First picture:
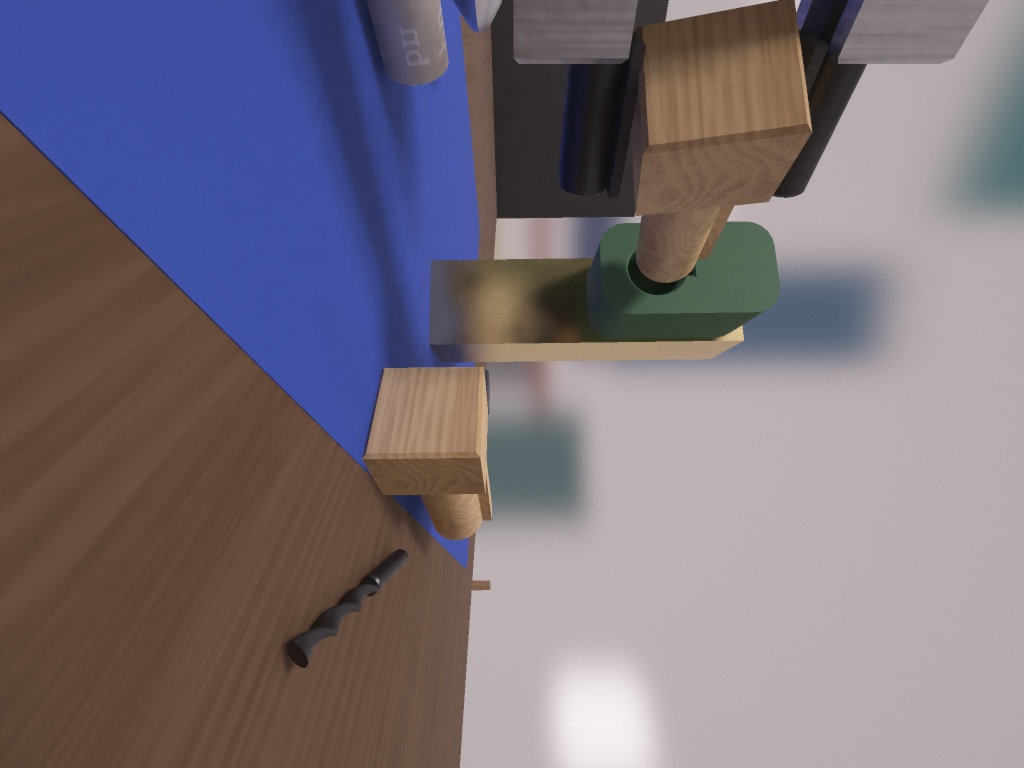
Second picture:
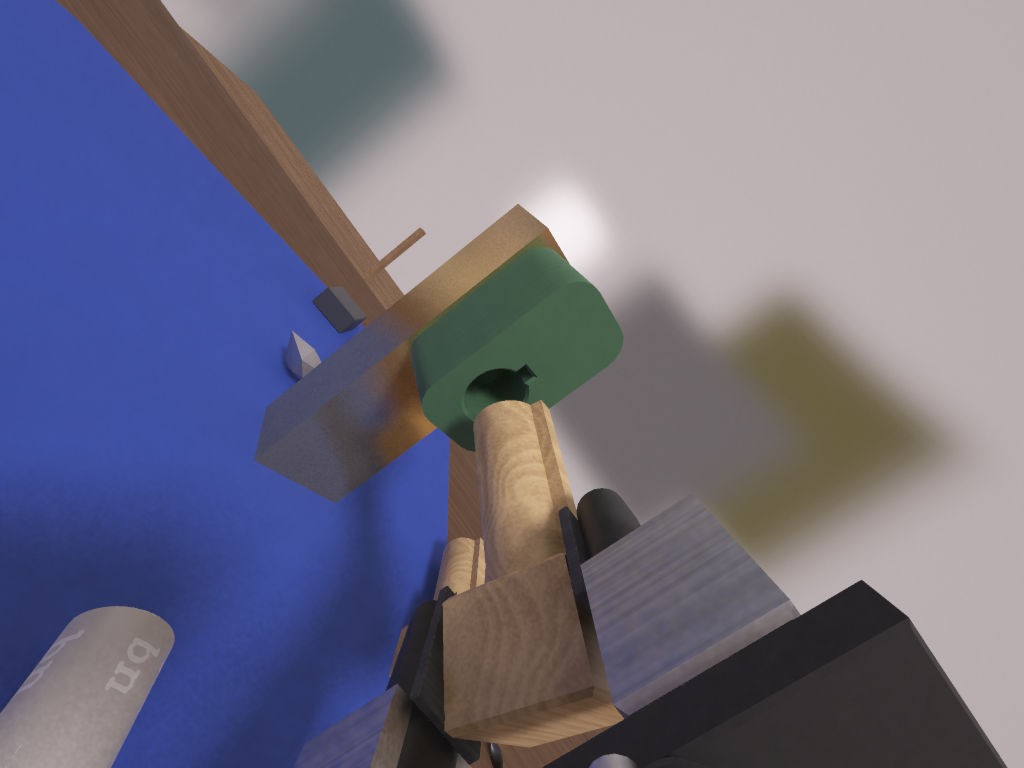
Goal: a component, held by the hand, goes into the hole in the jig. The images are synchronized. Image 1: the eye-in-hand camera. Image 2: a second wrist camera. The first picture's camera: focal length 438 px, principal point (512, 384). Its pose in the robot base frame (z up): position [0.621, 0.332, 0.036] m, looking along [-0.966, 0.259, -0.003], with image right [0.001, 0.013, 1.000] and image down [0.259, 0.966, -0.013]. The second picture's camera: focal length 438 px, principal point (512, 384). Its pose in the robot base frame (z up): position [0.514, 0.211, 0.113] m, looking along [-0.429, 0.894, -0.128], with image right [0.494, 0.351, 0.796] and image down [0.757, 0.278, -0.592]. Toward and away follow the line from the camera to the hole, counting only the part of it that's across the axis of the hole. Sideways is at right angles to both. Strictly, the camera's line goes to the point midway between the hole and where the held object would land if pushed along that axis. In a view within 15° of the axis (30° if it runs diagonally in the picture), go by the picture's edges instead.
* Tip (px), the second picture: (506, 421)
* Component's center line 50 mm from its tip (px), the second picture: (534, 593)
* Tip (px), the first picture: (665, 256)
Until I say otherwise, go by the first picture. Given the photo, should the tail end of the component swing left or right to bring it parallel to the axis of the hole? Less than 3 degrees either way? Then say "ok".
Right
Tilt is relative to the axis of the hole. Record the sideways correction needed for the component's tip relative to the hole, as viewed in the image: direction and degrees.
Left, 9°
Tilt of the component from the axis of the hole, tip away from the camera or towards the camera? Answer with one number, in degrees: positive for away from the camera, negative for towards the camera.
+7
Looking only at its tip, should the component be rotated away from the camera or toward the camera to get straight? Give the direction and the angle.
Toward the camera, 7°
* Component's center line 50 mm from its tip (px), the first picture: (694, 157)
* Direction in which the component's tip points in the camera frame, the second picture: [-0.13, -0.67, 0.73]
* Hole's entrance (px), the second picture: (496, 397)
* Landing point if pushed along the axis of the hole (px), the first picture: (655, 270)
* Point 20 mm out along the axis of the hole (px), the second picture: (514, 439)
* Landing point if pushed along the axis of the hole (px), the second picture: (496, 400)
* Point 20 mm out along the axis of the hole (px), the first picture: (676, 239)
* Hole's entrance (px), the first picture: (656, 267)
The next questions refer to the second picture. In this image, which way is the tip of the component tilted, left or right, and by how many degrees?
Right, 11 degrees
